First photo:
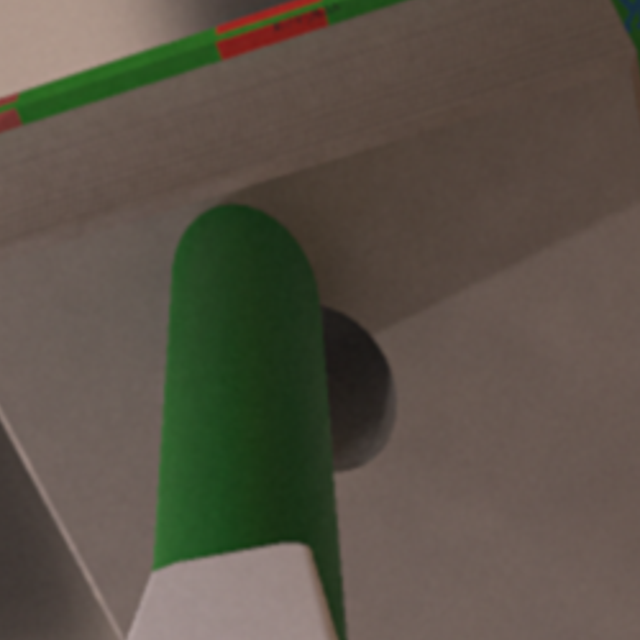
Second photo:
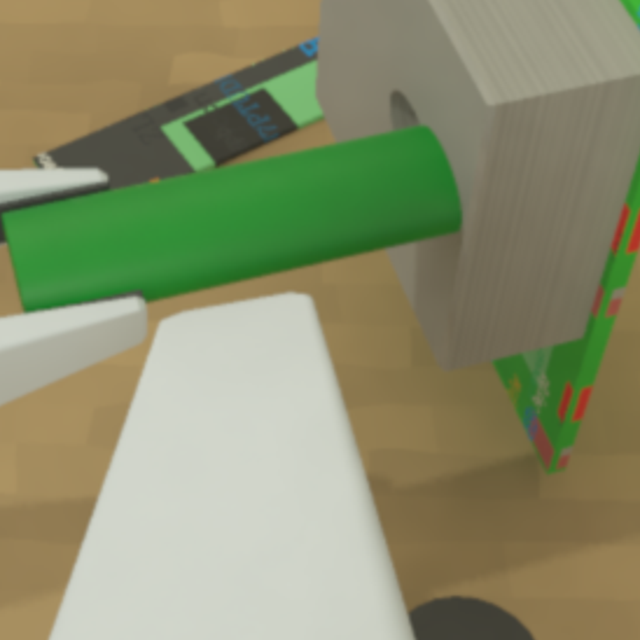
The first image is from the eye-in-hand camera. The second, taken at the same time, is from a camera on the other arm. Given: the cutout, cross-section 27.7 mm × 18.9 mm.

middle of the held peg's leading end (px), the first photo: (246, 299)
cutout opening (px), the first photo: (323, 391)
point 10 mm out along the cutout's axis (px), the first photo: (327, 436)
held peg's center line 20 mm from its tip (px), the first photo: (247, 388)
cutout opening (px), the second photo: (410, 140)
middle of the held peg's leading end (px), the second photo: (439, 178)
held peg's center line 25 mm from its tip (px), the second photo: (330, 202)
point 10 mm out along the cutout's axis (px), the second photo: (369, 149)
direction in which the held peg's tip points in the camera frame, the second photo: [0.96, -0.21, 0.19]
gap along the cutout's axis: 0 mm
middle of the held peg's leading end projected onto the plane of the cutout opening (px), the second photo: (439, 178)
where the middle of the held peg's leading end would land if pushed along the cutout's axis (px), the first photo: (246, 298)
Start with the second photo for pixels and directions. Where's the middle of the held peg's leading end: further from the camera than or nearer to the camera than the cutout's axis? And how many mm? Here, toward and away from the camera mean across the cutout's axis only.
15 mm nearer
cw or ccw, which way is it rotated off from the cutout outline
cw
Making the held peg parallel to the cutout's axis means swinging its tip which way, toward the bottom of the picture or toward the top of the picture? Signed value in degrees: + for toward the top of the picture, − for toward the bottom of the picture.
0.0
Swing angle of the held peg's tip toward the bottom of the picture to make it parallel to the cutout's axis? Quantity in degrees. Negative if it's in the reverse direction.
0.0
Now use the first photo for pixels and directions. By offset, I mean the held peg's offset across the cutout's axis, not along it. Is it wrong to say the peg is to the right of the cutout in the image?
Yes
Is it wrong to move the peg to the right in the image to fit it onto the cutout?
No
